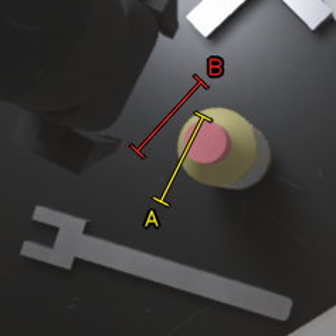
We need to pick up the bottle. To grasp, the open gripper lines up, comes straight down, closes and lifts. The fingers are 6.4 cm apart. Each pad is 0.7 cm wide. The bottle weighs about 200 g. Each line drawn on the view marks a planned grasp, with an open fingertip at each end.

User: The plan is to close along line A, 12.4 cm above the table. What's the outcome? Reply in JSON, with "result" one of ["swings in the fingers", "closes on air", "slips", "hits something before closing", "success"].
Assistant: {"result": "slips"}
